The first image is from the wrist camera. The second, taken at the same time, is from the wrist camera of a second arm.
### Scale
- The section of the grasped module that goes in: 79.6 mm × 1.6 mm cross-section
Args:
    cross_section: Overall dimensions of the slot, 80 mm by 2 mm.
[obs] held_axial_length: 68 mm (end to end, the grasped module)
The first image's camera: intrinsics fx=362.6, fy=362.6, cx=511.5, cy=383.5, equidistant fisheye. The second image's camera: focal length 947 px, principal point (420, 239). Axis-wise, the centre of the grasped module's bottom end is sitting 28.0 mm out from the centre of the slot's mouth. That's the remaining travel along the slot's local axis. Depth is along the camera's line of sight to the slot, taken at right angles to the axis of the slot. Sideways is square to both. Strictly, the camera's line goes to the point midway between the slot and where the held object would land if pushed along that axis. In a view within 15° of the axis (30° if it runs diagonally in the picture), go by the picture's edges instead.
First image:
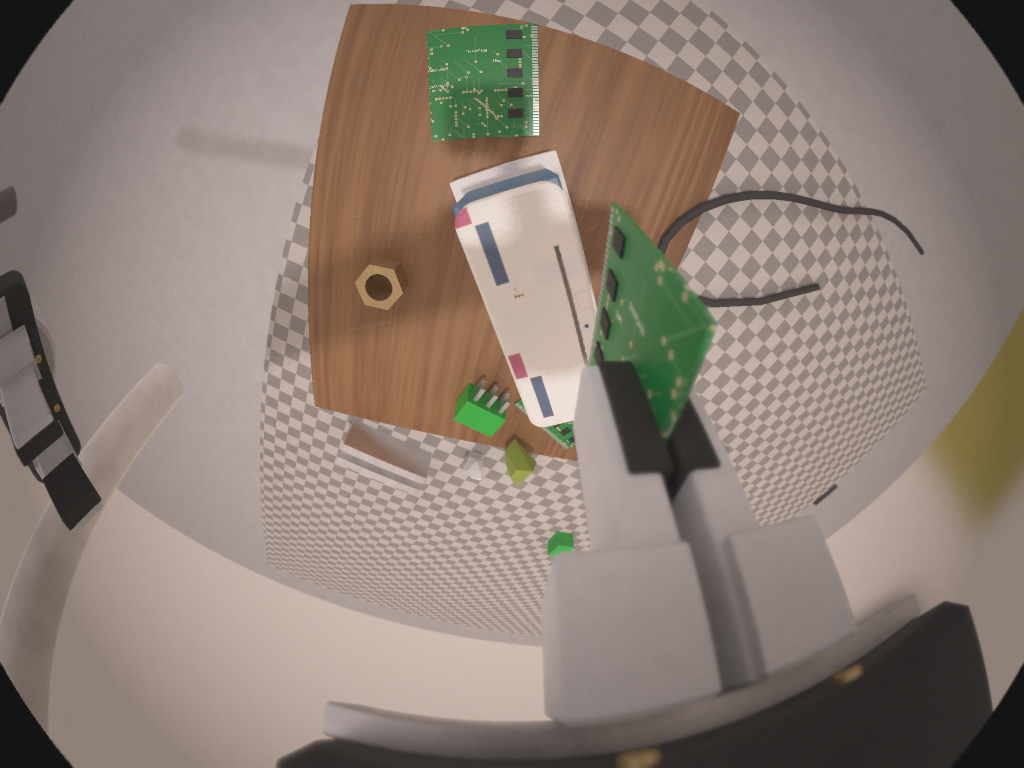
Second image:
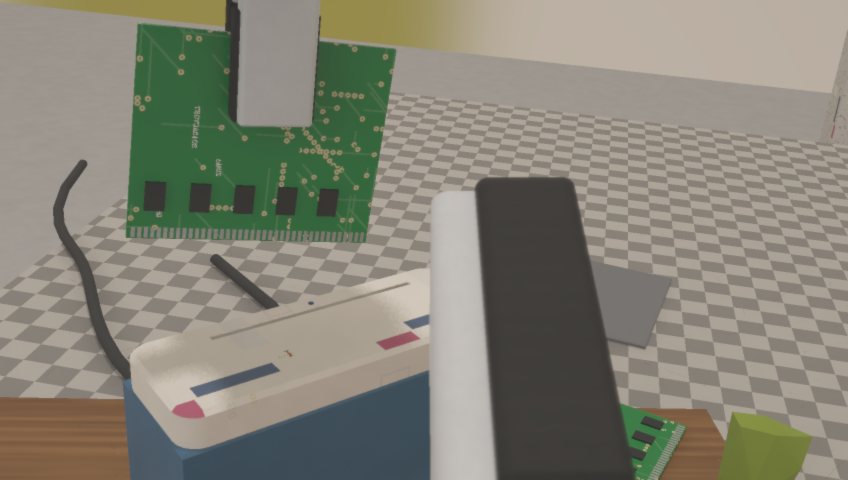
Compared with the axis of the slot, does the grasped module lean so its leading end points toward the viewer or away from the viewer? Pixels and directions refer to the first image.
Toward
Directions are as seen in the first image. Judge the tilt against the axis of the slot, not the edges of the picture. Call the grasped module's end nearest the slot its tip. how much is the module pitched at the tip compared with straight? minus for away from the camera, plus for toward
+6°
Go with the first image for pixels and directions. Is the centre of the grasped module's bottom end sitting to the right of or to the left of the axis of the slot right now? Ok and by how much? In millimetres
11 mm right
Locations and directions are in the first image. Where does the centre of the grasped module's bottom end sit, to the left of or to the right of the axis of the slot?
Right
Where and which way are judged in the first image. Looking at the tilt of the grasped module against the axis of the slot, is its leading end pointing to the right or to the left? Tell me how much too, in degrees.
3° right
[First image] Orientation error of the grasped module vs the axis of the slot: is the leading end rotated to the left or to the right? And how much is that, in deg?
3° right
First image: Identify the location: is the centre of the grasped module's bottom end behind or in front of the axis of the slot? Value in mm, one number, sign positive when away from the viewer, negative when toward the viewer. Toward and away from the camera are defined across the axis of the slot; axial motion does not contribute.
-20
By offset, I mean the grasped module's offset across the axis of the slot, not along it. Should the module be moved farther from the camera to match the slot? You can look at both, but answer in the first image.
Yes
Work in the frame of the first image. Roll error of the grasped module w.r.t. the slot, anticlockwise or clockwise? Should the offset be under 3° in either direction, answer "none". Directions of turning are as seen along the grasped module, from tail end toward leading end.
Clockwise
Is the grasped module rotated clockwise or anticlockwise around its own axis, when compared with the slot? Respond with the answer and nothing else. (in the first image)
Clockwise
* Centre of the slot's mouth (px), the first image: (577, 328)
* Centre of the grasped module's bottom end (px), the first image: (599, 309)
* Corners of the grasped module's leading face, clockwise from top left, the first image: (610, 207), (615, 207), (587, 385), (583, 385)
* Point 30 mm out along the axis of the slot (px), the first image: (589, 364)
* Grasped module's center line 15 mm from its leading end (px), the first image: (607, 333)
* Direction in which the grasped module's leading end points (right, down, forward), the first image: [0.00, -0.69, 0.73]
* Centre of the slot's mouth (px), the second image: (316, 308)
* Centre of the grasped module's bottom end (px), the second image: (250, 239)
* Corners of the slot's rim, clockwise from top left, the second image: (214, 335), (404, 282), (407, 284), (216, 338)
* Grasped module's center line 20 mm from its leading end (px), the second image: (256, 183)
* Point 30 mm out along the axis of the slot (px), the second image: (318, 230)
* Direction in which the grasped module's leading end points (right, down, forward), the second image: [-0.17, 0.91, 0.38]
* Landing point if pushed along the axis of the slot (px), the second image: (251, 313)
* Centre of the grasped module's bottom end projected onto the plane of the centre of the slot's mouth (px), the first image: (585, 281)
